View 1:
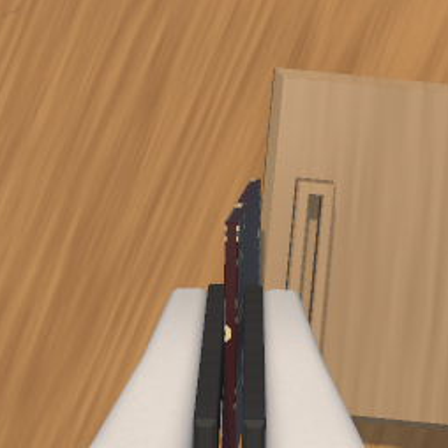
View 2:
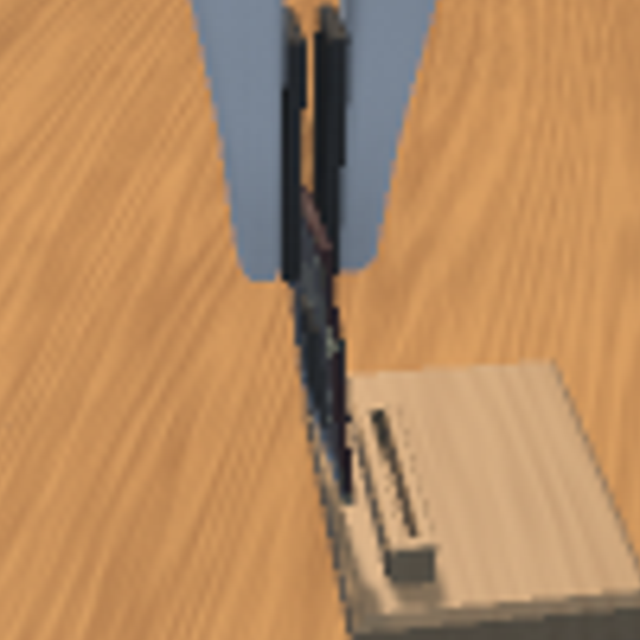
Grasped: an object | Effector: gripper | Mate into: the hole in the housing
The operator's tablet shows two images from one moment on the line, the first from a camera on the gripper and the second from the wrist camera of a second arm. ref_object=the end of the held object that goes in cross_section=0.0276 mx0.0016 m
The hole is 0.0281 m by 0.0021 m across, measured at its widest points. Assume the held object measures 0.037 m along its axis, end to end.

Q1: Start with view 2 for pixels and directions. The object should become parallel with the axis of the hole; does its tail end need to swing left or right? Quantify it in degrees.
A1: right, 4 degrees

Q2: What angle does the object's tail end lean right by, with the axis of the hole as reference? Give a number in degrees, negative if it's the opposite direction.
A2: -4

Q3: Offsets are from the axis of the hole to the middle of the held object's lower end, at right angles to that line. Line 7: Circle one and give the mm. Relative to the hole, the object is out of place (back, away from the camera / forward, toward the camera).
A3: Back, away from the camera, 1.2 mm

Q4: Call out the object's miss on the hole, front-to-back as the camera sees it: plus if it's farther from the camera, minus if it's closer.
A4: +1.2 mm

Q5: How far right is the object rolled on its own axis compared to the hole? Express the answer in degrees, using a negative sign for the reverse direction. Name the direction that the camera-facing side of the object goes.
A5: 5

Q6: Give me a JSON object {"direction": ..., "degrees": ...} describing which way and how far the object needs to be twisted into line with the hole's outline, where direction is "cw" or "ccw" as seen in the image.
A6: {"direction": "cw", "degrees": 5}

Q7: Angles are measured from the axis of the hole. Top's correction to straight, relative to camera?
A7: 3° away from the camera.

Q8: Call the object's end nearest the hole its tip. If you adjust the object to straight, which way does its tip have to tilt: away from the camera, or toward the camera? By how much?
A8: Toward the camera, 3 degrees

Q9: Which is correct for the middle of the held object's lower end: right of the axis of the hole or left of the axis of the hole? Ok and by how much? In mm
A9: left, 8.8 mm

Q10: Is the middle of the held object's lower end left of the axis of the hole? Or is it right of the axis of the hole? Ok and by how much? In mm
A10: left, 8.8 mm

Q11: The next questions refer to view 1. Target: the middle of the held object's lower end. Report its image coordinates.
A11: (254, 269)

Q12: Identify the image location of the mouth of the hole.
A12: (307, 286)

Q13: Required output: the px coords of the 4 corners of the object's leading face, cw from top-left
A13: (250, 178), (261, 179), (258, 361), (248, 360)

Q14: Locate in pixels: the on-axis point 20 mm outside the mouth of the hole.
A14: (315, 316)

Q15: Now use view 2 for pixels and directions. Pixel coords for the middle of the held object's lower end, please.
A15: (326, 439)

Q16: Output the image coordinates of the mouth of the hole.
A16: (393, 470)

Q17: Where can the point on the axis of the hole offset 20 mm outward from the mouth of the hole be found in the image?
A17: (396, 342)

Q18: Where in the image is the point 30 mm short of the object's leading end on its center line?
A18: (306, 244)

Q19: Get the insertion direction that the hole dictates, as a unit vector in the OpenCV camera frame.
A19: [-0.02, 0.73, 0.68]

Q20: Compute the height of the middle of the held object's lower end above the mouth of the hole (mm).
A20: 4.1 mm

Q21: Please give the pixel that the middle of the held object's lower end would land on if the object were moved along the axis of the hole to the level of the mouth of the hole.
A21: (326, 464)

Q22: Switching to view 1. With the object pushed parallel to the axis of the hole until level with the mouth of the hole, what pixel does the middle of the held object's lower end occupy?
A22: (254, 264)

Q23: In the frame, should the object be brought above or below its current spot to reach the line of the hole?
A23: Below

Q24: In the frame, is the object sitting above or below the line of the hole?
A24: Above
